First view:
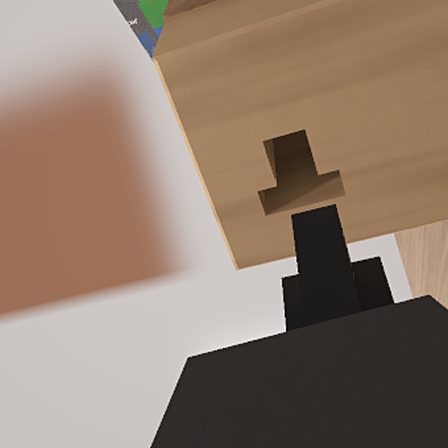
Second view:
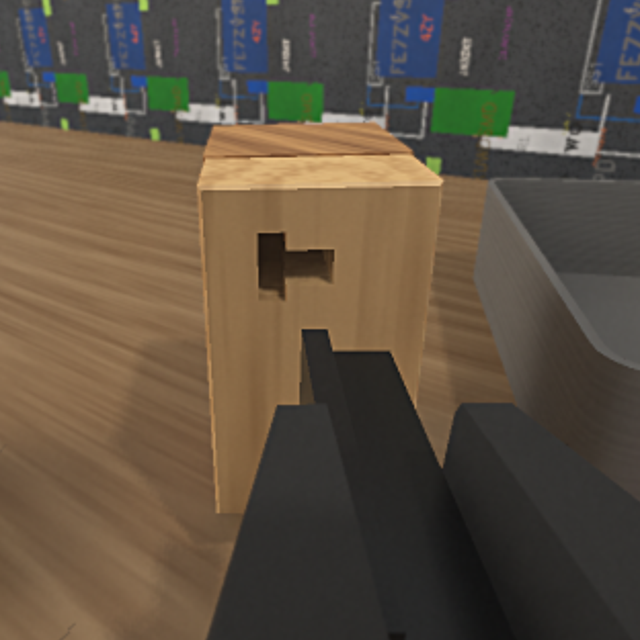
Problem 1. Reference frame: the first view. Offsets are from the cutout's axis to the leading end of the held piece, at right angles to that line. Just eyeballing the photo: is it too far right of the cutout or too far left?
It's too far right.

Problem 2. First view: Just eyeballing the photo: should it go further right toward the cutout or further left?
It should go further left.

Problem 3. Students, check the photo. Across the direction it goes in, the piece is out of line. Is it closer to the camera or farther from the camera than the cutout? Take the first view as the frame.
Closer
